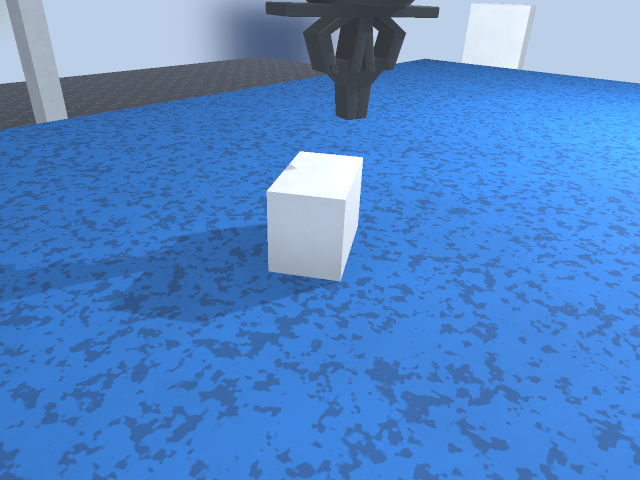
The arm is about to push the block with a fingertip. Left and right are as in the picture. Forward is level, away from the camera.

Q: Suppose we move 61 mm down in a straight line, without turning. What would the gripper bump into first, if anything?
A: The block
